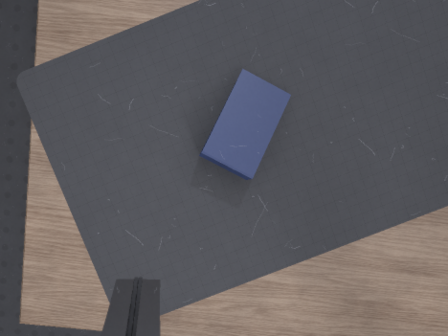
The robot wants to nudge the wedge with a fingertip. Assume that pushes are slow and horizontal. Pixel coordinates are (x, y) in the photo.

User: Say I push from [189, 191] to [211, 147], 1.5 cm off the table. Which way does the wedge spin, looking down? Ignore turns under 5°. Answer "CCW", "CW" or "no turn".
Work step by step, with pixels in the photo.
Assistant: In the photo, it goes mostly up.
The center of mass is at [240, 135].
The push's line passes left of the center of mass.
Pushing up, left of the center of mass, turns it clockwise.
Answer: CW
